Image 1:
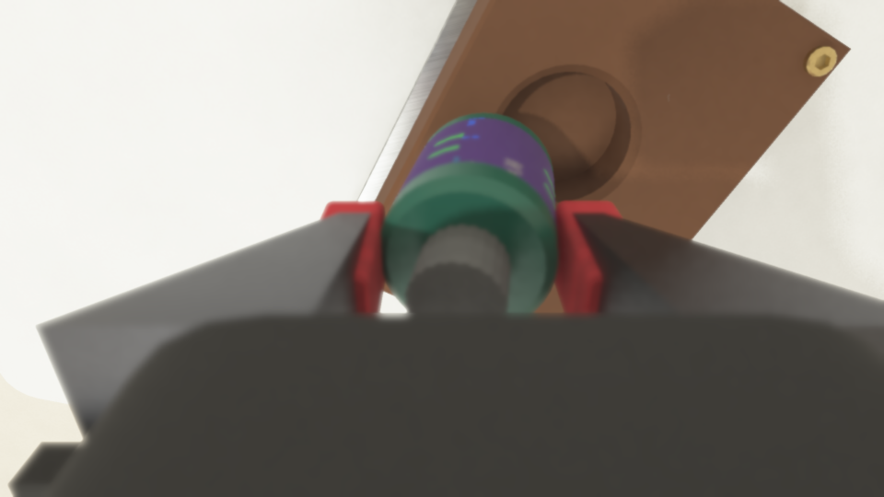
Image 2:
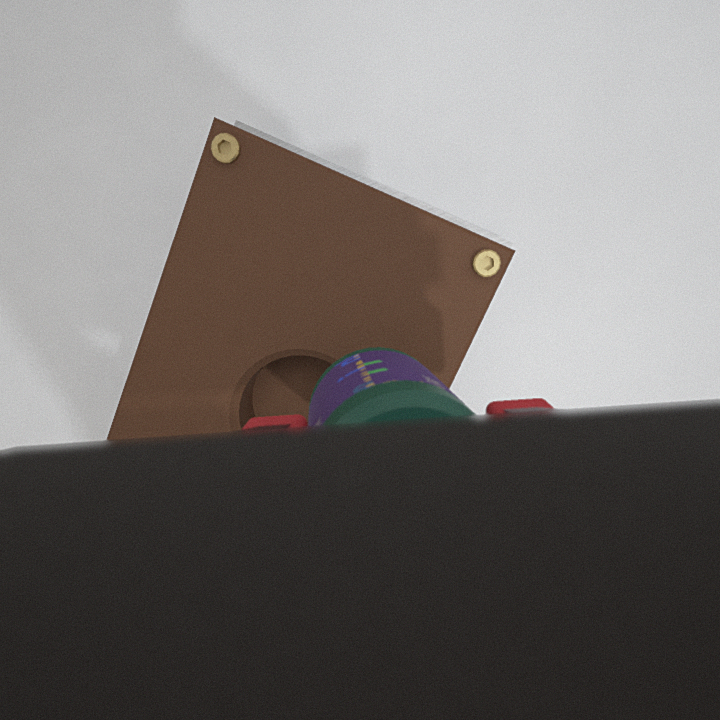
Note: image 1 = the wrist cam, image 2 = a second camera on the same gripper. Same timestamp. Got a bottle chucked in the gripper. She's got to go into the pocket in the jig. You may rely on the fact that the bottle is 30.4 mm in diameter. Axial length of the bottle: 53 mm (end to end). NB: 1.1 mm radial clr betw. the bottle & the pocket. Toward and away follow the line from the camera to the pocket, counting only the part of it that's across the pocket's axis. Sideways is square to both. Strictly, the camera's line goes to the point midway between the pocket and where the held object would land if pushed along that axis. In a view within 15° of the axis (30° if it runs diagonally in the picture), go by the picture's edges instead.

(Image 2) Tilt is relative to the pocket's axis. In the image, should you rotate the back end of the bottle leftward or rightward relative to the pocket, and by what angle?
Leftward, 8°
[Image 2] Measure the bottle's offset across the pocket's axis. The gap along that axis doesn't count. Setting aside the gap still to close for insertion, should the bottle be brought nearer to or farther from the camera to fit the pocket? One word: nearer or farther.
farther
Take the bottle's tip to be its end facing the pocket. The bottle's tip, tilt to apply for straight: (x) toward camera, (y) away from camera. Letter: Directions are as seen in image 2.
x
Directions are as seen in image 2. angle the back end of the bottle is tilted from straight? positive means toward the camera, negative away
+3°
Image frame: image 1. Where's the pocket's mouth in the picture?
[564, 143]
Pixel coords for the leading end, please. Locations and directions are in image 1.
[485, 176]
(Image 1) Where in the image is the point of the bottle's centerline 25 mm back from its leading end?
[474, 224]
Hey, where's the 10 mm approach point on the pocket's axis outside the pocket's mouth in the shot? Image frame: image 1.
[572, 157]
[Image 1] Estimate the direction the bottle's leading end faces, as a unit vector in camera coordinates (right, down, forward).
[0.15, -0.47, 0.87]
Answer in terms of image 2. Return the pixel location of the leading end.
[374, 410]
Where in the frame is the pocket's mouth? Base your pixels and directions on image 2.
[300, 419]
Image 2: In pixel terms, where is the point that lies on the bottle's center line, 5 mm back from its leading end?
[377, 417]
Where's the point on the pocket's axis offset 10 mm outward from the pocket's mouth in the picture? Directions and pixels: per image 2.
[293, 433]
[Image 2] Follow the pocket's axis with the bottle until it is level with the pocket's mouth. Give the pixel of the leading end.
[375, 397]
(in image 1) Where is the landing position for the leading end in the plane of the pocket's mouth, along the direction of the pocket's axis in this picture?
[482, 160]
